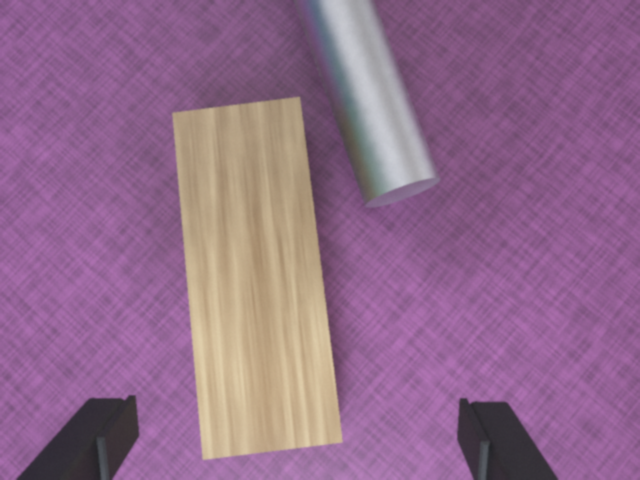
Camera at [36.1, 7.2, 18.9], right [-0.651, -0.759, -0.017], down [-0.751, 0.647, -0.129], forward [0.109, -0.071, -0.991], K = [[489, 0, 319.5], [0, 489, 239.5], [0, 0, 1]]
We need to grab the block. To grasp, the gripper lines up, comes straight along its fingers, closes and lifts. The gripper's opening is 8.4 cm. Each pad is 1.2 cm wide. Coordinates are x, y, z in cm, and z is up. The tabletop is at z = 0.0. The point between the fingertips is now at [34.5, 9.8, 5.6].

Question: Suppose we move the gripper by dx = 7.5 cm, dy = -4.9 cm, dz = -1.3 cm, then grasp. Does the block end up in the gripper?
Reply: No.

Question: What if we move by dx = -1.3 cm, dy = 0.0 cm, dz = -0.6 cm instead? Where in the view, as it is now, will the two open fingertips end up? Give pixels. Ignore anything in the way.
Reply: [176, 448] and [485, 451]

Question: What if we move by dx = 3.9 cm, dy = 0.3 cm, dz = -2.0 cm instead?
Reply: [78, 307] and [346, 309]

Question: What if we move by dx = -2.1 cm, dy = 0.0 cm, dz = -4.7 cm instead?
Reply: [225, 430] and [462, 433]
